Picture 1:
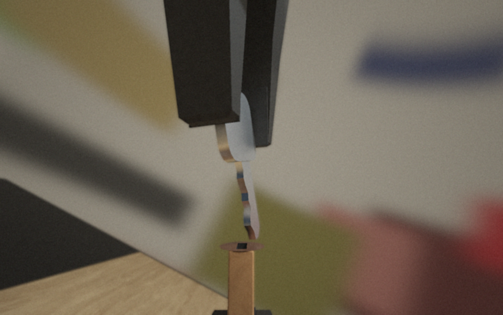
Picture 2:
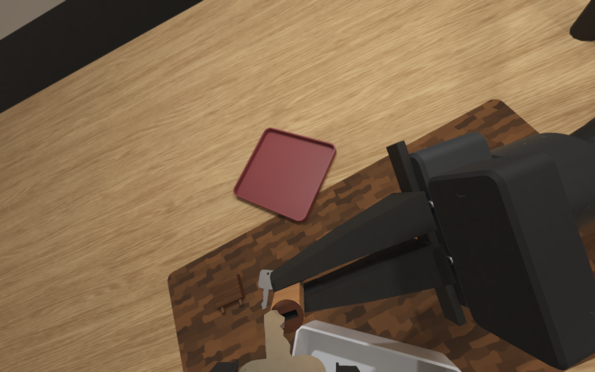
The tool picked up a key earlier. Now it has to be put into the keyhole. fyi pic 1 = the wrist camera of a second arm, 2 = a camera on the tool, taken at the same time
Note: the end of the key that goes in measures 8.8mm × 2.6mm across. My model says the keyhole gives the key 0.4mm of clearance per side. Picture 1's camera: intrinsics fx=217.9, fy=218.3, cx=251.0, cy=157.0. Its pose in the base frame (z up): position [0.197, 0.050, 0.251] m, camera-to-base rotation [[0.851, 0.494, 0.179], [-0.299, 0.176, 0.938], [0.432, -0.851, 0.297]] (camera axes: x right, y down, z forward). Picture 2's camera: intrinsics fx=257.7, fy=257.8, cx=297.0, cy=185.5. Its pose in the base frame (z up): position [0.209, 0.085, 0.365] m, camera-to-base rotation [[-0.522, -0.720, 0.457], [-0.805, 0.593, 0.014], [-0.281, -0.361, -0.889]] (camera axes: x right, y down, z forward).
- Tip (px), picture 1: (253, 238)
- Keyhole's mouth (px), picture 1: (242, 246)
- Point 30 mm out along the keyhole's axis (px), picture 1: (242, 157)
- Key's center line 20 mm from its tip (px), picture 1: (245, 182)
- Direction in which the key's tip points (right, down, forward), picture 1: [0.15, 0.99, -0.05]
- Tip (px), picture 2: (273, 312)
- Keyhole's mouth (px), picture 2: (287, 316)
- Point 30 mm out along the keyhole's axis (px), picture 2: (281, 363)
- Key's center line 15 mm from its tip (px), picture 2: (276, 336)
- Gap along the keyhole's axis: 1.7 mm
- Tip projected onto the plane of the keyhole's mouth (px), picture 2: (274, 311)
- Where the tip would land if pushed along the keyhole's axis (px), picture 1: (253, 243)
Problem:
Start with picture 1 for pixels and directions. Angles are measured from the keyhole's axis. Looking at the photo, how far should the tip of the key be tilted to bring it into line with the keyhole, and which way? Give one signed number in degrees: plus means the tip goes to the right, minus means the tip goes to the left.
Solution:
-9°
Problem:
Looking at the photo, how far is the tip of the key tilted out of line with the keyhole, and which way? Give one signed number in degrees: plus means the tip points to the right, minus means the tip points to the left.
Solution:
9°
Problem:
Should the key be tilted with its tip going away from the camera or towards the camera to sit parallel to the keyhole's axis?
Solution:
Towards
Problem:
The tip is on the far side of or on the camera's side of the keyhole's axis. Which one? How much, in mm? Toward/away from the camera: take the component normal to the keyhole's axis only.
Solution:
4.5 mm to the far side
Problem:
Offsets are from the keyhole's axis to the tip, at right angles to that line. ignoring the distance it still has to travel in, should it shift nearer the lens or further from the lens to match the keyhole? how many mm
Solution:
nearer the lens, 4.5 mm
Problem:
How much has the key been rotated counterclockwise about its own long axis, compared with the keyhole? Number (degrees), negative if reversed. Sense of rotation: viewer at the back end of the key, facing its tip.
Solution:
-20
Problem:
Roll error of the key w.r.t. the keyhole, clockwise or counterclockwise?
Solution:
Clockwise
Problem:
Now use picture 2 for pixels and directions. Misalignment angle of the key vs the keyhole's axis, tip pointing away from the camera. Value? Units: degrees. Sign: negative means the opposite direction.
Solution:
-4
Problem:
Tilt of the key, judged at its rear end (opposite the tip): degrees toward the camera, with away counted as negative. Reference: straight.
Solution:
-4°
